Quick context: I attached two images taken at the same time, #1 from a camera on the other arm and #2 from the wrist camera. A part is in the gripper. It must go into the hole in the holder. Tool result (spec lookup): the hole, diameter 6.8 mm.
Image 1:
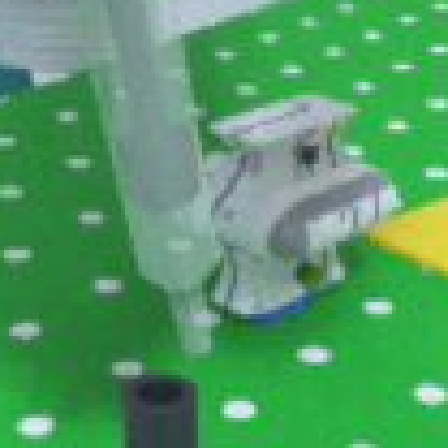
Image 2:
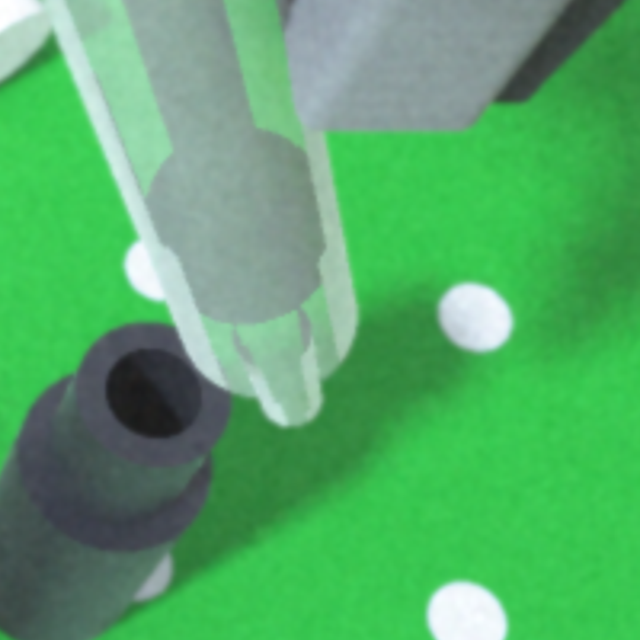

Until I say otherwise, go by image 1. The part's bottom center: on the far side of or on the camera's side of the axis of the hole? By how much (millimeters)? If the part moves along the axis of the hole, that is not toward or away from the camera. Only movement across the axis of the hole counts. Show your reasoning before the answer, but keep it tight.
Image 1: bottom at (197, 345), hole at (159, 392)
Image 2: bottom at (291, 398), hole at (153, 393)
Let g be the gap along the axis, d the offset away from image 1's camera, and s the offset to the right in image 1
s ≈ 5.5 mm
In image 1 it looks 6.5 mm out along the axis: 0.87 g + 0.5 d - 0.01 s = 6.5
In image 2 it looks 4.4 mm out along the axis: 0.4 g + 0.79 d - 0.45 s = 4.4
Solving: g = 3.6 mm, d = 6.9 mm
Final answer: far side, 6.9 mm
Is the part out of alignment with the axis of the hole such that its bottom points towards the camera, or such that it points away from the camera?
away
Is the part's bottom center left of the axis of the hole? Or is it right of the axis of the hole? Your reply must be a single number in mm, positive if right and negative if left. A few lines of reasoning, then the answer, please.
Bottom at (197, 345), hole at (159, 392)
Gap along the axis ≈ 3.6 mm
Pushed straight in, it lands at (197, 368)
Its miss has a component of 38.5 px right
Scale that way ≈ 7.06 px/mm
Offset = 38.5 / 7.06 = 5.5 mm
Final answer: +5.5
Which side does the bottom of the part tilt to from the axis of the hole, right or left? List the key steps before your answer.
Bottom at (197, 345)
30 mm back along its center line: (160, 173)
If it were straight, that would be at (195, 132)
The difference has a component of 35.3 px left
At about 8.07 px/mm, that's 35.3 / 8.07 = 4.4 mm
Its top leans asin(4.4 / 30) = 8° that way, so its bottom points right
Final answer: right
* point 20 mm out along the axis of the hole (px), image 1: (155, 256)
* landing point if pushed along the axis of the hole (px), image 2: (277, 416)
